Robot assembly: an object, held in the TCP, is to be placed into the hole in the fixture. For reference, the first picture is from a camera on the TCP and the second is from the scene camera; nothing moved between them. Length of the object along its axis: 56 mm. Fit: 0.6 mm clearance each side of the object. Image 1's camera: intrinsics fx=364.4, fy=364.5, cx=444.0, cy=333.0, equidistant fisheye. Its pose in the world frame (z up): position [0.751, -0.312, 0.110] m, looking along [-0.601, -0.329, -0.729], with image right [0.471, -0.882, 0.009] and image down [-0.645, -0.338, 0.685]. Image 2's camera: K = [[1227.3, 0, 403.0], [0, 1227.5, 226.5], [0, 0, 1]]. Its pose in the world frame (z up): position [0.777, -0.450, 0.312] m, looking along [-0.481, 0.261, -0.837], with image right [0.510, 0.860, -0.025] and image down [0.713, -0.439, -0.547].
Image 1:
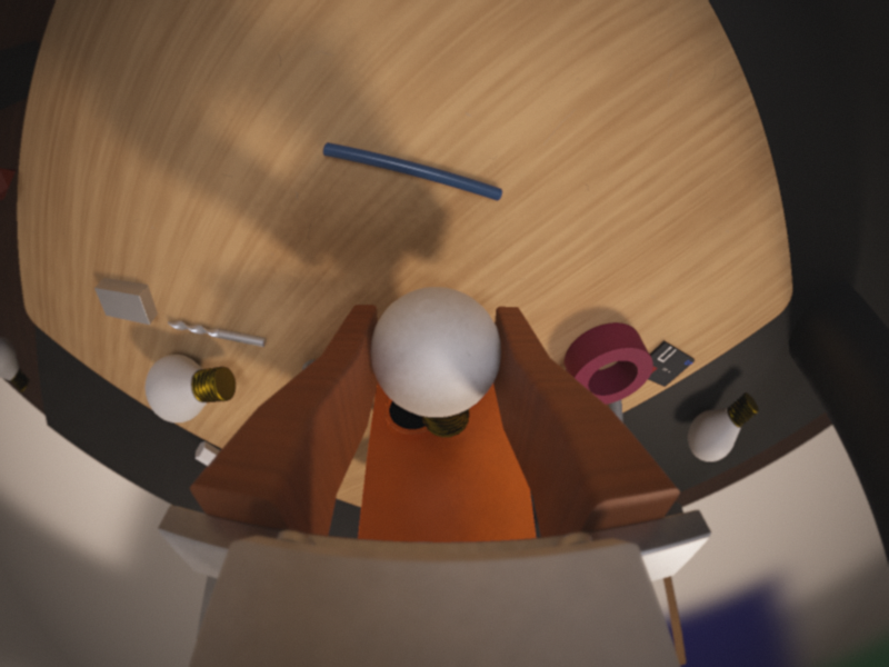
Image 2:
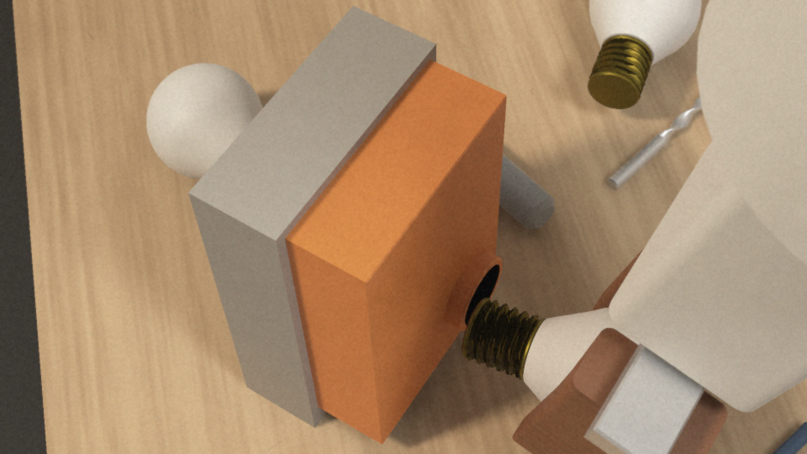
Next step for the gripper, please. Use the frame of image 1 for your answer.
Tilt the object's tail end 6.2 degrees right and 5.1 degrees away from the camera, pivoting on its leading end. Shift the object 12.4 mm left and 7.2 mm away from the camera. Then push it straight in.
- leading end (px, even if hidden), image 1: (446, 417)
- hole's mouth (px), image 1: (412, 409)
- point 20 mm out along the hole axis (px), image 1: (410, 375)
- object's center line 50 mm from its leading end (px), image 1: (431, 322)
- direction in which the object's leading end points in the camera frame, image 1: [0.08, 0.66, 0.75]
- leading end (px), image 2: (474, 327)
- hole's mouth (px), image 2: (482, 295)
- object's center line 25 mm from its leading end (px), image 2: (567, 361)
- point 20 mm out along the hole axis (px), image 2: (549, 330)
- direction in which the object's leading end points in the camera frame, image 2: [-0.89, -0.31, 0.34]
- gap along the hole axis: 5.0 mm
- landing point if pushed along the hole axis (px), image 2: (457, 318)
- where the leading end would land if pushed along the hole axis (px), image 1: (446, 425)
